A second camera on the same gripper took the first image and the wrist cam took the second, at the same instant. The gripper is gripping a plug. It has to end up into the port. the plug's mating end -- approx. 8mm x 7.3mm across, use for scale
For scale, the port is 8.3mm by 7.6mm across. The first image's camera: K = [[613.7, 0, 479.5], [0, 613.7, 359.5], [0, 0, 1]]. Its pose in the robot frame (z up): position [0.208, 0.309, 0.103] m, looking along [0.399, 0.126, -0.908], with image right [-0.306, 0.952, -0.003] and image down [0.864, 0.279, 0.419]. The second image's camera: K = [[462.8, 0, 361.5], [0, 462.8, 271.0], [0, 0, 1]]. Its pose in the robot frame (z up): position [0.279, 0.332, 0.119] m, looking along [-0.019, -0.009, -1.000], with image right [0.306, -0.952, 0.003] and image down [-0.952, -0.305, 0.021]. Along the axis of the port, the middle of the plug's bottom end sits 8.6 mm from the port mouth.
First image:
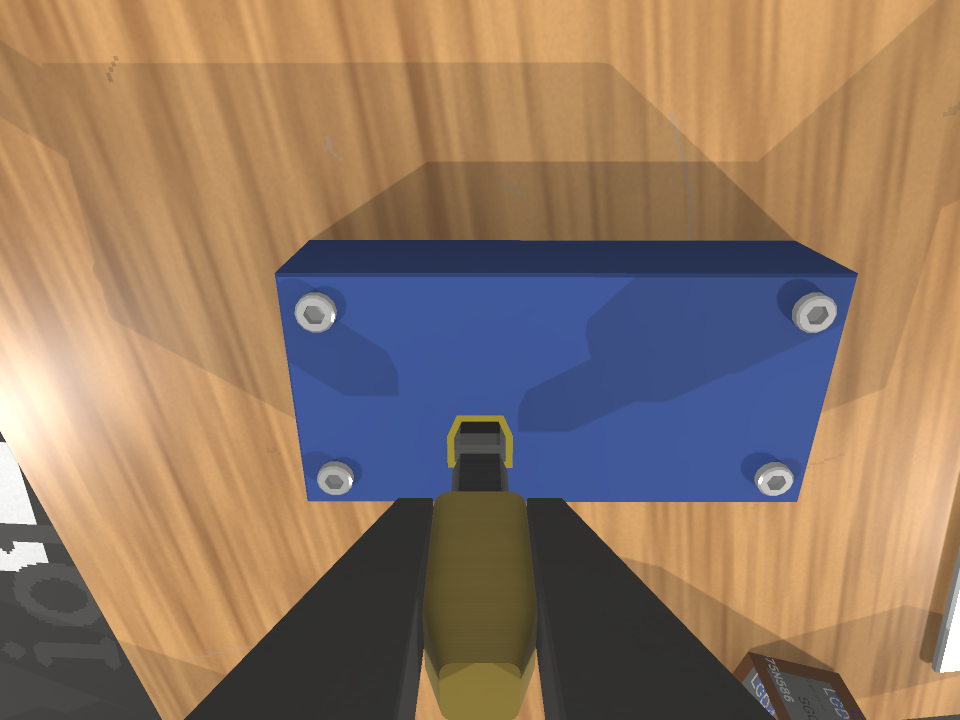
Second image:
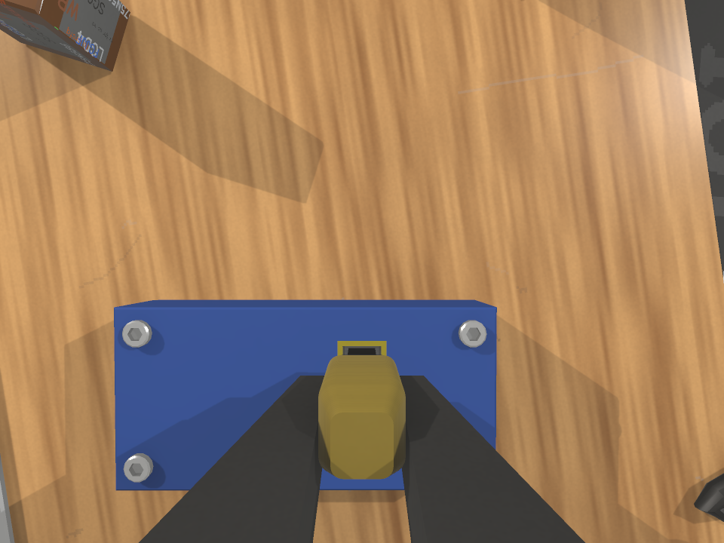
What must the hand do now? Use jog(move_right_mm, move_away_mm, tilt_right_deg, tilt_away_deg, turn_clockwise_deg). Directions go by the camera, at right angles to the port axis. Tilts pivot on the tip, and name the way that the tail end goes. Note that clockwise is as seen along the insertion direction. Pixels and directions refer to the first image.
jog(0.0, 0.0, 0, 0, 0)
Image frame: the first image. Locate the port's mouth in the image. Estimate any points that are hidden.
(480, 441)
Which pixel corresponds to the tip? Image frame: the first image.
(479, 473)
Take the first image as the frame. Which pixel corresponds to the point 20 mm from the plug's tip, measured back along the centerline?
(479, 573)
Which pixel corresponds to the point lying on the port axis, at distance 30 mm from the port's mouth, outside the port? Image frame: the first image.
(479, 582)
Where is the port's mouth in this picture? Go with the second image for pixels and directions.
(361, 363)
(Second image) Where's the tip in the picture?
(361, 373)
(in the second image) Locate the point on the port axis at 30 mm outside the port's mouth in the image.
(362, 407)
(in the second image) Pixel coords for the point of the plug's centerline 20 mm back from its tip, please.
(361, 405)
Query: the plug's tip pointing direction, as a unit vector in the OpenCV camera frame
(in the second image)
[0.00, -0.03, 1.00]
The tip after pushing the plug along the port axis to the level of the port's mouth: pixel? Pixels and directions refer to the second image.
(361, 363)
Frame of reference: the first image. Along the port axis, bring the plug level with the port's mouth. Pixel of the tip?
(480, 441)
